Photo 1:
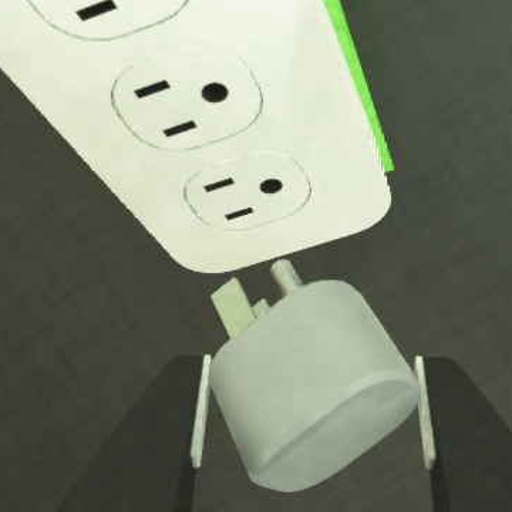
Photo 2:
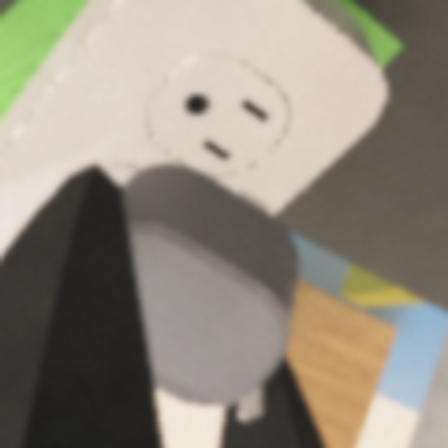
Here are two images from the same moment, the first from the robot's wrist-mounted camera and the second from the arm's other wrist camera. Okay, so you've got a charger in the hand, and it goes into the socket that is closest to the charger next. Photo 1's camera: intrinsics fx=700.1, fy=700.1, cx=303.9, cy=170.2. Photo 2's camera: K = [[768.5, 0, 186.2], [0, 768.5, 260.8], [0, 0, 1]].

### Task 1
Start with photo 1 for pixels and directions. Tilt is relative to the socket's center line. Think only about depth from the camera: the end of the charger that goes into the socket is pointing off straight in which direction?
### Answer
Away from the camera

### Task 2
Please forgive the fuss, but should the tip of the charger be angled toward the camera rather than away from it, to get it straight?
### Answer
Yes

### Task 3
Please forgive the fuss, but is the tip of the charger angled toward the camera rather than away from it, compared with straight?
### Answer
No

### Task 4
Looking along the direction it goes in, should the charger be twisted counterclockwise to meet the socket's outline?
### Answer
No.

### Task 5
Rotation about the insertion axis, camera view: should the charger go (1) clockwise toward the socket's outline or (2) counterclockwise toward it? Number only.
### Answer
1

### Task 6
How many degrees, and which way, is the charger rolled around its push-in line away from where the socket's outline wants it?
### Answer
9.7° counterclockwise.

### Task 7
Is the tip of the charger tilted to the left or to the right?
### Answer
The tip is tilted to the left.

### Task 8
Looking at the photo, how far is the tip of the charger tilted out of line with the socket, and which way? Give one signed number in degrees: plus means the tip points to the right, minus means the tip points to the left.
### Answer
-18.1°

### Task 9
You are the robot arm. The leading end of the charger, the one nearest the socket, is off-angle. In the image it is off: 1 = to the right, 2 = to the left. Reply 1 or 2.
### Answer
2

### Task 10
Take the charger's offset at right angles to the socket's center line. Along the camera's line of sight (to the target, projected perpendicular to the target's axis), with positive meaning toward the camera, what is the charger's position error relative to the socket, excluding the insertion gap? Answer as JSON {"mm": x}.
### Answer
{"mm": 3.7}

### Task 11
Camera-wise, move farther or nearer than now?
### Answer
Farther

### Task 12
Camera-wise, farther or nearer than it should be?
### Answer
Nearer
